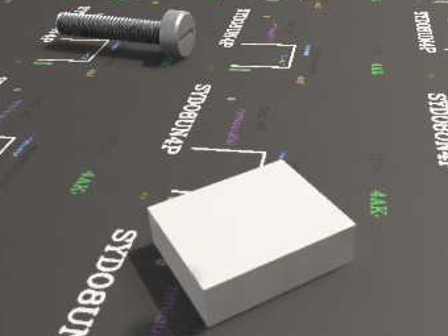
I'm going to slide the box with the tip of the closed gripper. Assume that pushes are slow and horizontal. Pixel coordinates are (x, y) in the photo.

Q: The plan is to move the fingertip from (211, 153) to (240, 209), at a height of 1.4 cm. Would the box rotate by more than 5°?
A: No
